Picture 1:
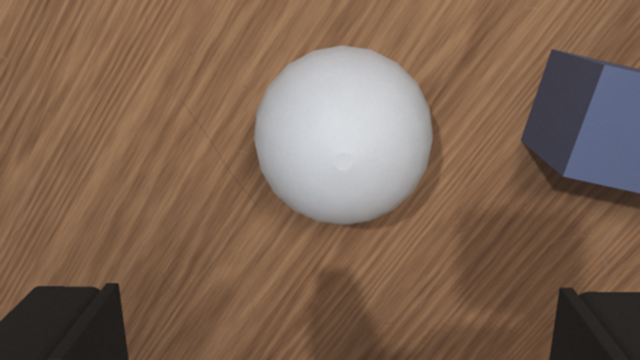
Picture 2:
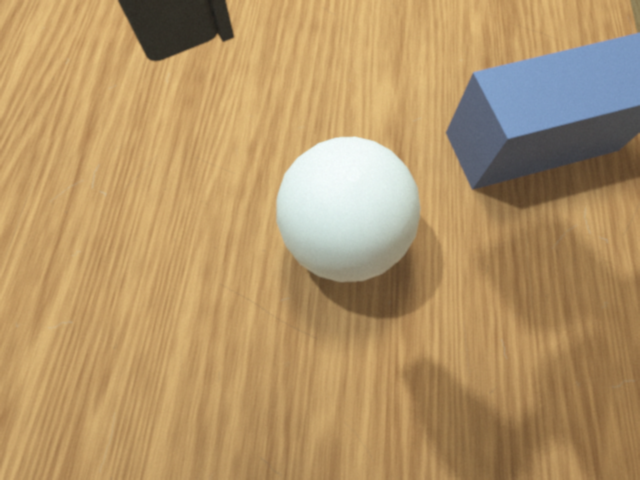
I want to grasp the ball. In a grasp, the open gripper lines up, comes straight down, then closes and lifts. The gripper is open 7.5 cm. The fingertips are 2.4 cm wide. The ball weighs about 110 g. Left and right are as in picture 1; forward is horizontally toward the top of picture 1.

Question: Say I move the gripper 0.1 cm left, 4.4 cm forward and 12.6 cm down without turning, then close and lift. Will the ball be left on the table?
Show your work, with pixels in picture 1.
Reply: Open fingertips: [231, 33] and [440, 33]
Their height above the table: 4.7 cm
Way in: clear.
The fingers overlap it by 0.8 cm from their tips.
They only catch its edge, so the first finger pushes it aside.
Answer: Yes.

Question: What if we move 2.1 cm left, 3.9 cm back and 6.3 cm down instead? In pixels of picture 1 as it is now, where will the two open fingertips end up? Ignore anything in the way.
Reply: [142, 329] and [389, 332]

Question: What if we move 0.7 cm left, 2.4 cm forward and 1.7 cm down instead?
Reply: [108, 180] and [497, 182]

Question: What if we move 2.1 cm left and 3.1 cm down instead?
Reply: [83, 260] and [409, 263]

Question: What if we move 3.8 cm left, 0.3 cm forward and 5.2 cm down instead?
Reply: [51, 212] and [334, 214]
